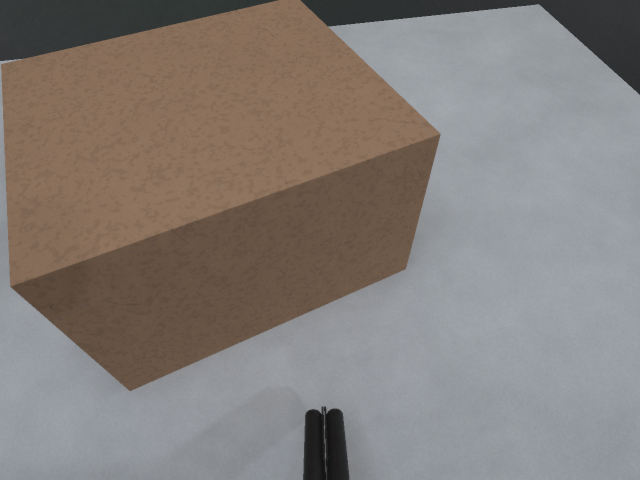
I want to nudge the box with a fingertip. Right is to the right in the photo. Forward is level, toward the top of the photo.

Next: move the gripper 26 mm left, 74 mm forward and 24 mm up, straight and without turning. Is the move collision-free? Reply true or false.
false

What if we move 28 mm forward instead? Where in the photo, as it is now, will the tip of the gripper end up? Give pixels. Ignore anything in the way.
(323, 336)

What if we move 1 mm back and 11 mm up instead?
(323, 412)
